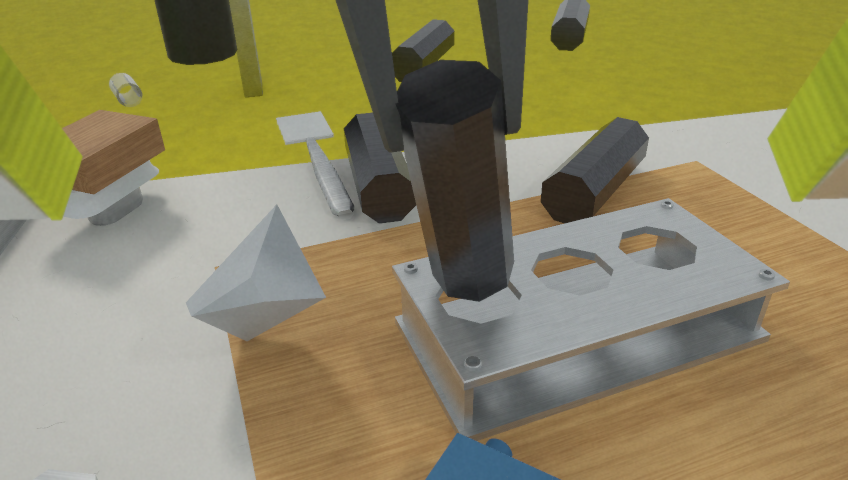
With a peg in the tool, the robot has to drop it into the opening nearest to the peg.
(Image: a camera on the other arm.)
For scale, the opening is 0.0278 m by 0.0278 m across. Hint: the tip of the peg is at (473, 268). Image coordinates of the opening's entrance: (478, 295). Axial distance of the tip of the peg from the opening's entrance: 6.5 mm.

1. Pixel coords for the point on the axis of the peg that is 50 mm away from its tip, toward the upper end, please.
(457, 164)

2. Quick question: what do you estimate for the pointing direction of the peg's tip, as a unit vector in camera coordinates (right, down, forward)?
[0.16, 0.65, 0.74]

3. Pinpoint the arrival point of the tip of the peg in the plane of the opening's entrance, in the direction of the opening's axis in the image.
(472, 283)

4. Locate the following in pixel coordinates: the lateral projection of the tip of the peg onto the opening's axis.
(479, 280)

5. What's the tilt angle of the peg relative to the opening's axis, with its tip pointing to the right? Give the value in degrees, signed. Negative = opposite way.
6

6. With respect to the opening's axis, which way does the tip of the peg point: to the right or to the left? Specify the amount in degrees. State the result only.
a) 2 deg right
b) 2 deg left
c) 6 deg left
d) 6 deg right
d

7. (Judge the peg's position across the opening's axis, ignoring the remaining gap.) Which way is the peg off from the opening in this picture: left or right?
left

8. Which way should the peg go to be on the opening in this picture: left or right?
right

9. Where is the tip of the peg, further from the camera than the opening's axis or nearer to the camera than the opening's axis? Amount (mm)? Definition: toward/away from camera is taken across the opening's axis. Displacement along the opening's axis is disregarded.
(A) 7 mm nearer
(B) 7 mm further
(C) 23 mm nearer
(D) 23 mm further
B

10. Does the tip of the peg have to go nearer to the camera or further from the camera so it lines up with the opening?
Nearer

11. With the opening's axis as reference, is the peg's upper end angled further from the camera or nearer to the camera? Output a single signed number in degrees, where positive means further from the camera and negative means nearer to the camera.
-16

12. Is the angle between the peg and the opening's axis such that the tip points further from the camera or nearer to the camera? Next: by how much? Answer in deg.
Further, 16 deg
